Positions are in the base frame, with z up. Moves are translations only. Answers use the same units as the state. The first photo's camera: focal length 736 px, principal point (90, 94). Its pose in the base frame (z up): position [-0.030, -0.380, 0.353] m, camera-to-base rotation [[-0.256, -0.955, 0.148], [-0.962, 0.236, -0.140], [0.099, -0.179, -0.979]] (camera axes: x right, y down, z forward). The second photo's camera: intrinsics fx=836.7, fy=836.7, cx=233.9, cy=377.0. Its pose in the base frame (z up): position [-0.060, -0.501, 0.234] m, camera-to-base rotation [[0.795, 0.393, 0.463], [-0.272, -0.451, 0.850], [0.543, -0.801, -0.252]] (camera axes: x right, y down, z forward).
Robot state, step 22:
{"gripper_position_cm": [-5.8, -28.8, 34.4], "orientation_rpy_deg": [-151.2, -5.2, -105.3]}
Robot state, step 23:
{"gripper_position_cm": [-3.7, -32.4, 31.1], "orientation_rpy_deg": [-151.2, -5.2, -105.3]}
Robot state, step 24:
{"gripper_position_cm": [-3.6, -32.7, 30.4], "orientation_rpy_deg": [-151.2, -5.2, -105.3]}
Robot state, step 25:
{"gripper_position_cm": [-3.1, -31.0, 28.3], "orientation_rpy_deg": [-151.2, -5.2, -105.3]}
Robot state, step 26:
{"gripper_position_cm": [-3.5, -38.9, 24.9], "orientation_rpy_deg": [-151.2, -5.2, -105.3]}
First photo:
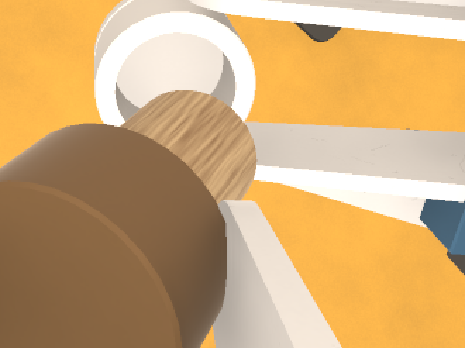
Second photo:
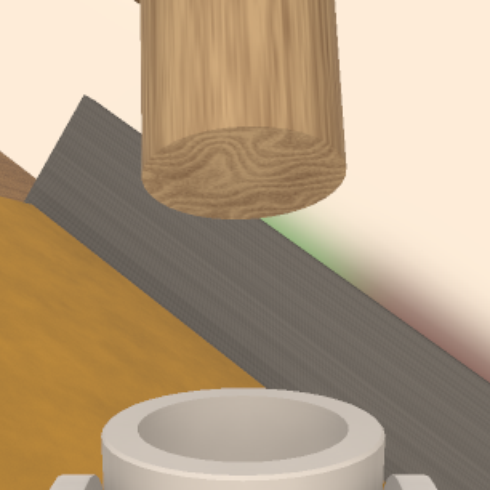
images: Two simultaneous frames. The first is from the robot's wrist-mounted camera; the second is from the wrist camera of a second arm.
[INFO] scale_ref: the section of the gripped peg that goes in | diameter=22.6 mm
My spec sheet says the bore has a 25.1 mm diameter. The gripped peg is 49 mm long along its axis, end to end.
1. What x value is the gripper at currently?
-3.5 cm

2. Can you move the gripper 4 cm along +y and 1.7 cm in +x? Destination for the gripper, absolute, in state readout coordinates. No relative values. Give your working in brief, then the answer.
Now at [-3.5, -38.9, 24.9]
Move by [1.7, 4.0, 0.0]
x: -3.5 + 1.7 = -1.8
y: -38.9 + 4.0 = -34.9
z: 24.9 + 0.0 = 24.9
So: [-1.8, -34.9, 24.9]

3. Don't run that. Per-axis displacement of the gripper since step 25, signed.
[-0.4, -7.9, -3.4]
